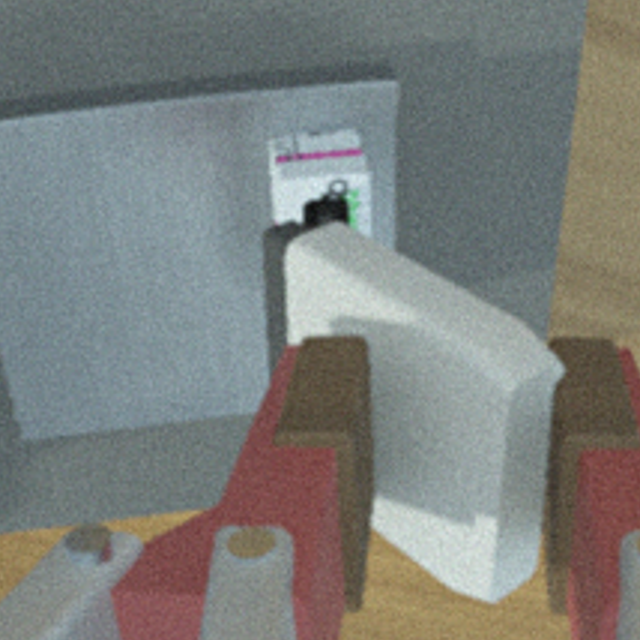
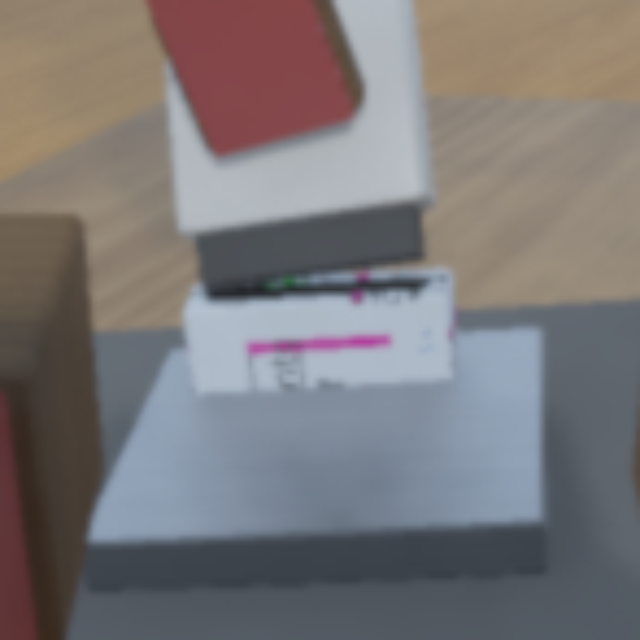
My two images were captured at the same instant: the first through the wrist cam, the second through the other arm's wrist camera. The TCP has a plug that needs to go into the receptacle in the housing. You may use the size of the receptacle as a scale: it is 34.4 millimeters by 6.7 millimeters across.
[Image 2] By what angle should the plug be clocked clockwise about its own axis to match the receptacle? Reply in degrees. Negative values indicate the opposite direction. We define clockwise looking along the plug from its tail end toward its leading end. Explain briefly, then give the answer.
Across its leading end, its midline runs from x=203, y=288 to x=424, y=257
Matched to the receptacle, that would run from x=201, y=287 to x=425, y=258
So it's rolled about 3° clockwise
Answer: -3
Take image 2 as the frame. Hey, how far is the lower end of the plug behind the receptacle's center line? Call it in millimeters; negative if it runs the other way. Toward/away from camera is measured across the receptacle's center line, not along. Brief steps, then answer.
Image 2: leading end at x=312, y=273, receptacle at x=317, y=289
Image 1: leading end at x=282, y=328, receptacle at x=328, y=297
Let g be the gap along the axis, d the offset away from image 2's camera, and s the offset to the right in image 2
s ≈ -0.5 mm
In image 2 it looks 2.5 mm out along the axis: 0.94 g + 0.34 d = 2.5
In image 1 it looks -7.4 mm across the axis (right is positive): 1.0 d - 0.01 s = -7.4
Solving: g = 5.3 mm, d = -7.4 mm
Answer: -7.4
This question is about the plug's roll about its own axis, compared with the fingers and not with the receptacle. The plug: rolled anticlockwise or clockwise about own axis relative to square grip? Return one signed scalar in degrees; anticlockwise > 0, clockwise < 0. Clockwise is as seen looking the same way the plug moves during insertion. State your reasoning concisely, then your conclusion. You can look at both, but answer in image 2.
Across its leading end, its midline runs from x=203, y=288 to x=424, y=257
Square in the fingers, that would run from x=201, y=287 to x=425, y=258
So it's rolled about 4° clockwise
Answer: -4
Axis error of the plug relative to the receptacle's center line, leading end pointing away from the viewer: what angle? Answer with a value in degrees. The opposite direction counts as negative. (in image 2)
-32
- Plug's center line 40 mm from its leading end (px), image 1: x=484, y=463
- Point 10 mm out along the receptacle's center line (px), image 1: x=337, y=339
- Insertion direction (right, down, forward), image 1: [-0.23, -0.67, 0.71]
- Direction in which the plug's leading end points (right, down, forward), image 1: [-0.71, -0.46, 0.54]
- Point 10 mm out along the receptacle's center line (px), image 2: x=310, y=227
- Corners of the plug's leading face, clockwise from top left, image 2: x=197, y=285, x=421, y=253, x=427, y=261, x=208, y=292
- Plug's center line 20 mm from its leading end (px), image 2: x=300, y=144
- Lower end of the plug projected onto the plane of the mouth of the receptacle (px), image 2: x=316, y=306
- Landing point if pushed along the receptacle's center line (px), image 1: x=278, y=306
